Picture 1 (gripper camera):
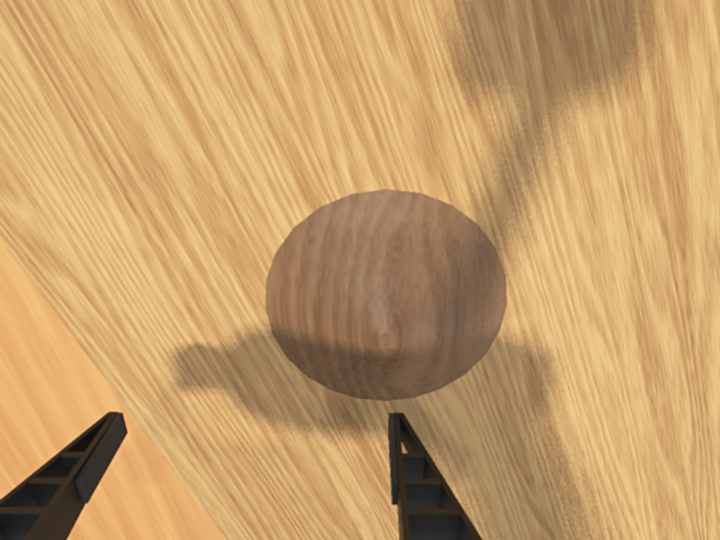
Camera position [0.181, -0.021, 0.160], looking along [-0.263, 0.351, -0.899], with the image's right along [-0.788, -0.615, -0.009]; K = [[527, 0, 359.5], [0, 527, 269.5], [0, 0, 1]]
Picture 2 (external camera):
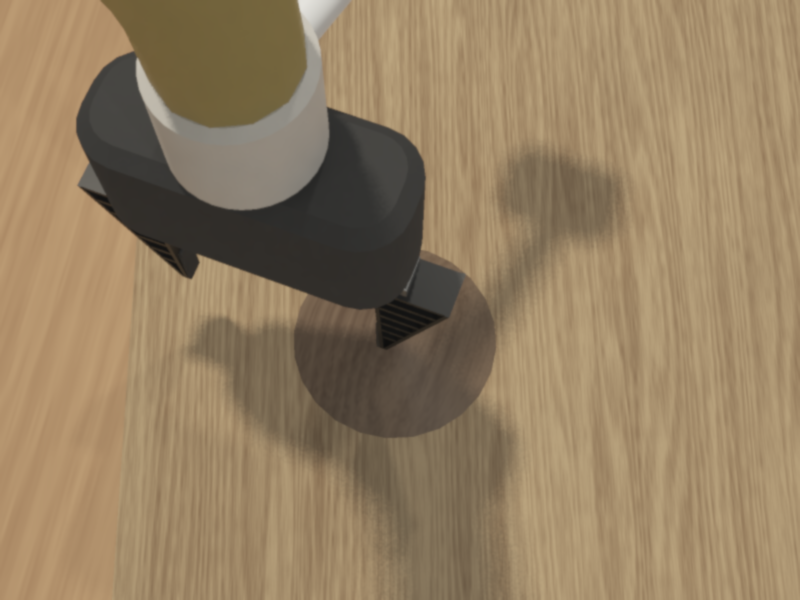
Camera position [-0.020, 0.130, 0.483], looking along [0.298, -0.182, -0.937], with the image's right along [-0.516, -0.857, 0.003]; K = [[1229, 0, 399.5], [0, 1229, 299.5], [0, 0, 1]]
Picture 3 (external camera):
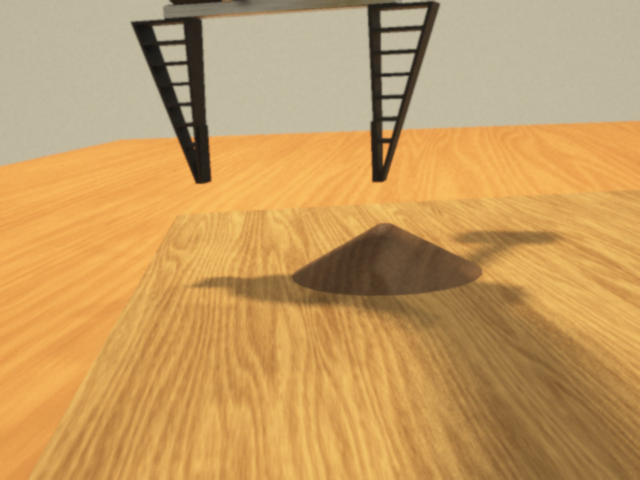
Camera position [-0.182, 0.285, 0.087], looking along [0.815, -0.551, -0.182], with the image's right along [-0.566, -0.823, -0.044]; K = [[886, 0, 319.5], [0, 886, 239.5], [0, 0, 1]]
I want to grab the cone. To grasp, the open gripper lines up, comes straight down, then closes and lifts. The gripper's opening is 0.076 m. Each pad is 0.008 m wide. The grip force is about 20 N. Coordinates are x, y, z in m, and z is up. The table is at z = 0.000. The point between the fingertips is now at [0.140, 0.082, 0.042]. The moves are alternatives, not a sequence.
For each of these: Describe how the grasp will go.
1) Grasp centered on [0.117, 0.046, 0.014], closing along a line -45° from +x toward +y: It slips out of the fingers as they lift.
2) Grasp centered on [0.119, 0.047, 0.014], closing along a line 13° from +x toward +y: It slips out of the fingers as they lift.
